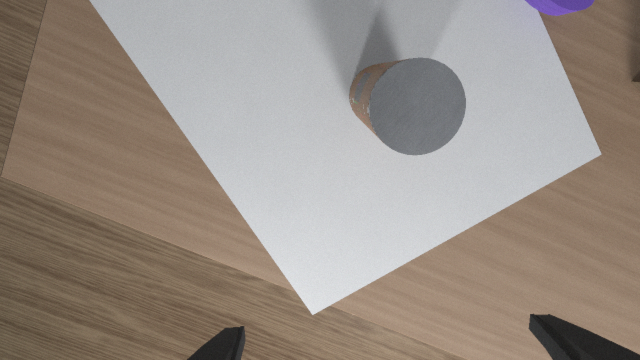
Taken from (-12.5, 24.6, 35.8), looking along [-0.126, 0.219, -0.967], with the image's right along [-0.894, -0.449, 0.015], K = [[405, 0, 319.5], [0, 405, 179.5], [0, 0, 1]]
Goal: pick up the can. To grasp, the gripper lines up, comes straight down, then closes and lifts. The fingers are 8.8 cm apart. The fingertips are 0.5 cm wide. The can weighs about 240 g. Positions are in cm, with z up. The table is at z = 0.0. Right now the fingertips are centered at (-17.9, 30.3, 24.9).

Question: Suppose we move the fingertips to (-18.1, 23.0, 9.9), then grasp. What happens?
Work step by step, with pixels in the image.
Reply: Open fingertips: (334, 95) and (474, 90)
Their height above the table: 9.9 cm
Way in: clear.
The fingers overlap it by 3.5 cm from their tips.
Width at the pads: 5.1 cm
Once gripped, the pads press on it about 10° from head-on.
Weight: about 240 g
Center of mass: (394, 100), 0.7 cm horizontally from the middle of where it's gripped
The pads can hold that.
Answer: It's held firmly, and lifts cleanly.

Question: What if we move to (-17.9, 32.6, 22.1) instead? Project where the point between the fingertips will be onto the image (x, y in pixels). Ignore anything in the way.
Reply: (346, 329)

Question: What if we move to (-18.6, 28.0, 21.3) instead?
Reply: (414, 230)

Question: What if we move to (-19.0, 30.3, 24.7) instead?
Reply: (416, 337)
